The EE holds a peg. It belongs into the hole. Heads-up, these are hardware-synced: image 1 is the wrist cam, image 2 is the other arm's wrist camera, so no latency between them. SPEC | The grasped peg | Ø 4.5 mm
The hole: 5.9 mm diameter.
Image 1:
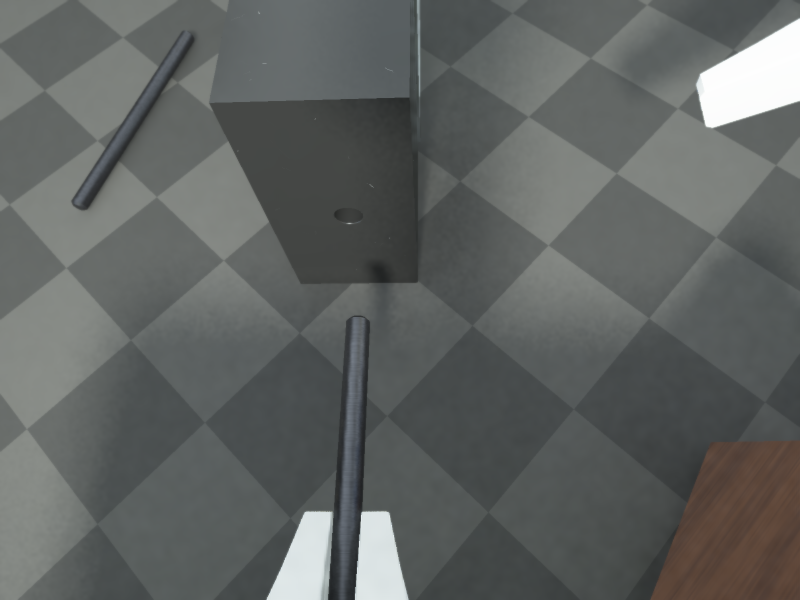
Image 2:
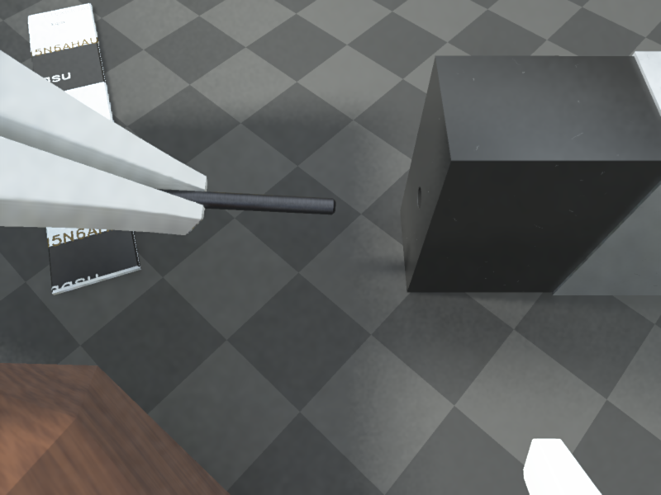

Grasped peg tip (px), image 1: [358, 319]
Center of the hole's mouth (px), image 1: [348, 216]
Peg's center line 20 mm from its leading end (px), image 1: [352, 423]
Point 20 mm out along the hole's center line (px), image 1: [343, 305]
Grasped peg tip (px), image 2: [335, 206]
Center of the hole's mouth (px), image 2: [419, 197]
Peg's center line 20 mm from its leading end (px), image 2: [260, 202]
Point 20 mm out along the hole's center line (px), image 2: [345, 197]
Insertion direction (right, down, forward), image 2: [1.00, 0.00, 0.00]
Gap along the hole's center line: 0.0229 m
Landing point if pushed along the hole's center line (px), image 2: [420, 206]
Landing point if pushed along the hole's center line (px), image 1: [363, 215]

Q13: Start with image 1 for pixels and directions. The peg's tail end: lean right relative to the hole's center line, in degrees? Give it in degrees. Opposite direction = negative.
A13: 0

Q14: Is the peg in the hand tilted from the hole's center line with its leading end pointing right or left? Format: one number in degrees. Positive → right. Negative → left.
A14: 0

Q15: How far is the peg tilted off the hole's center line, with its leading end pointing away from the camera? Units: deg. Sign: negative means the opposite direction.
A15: 6

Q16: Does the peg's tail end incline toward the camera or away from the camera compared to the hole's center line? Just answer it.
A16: Toward
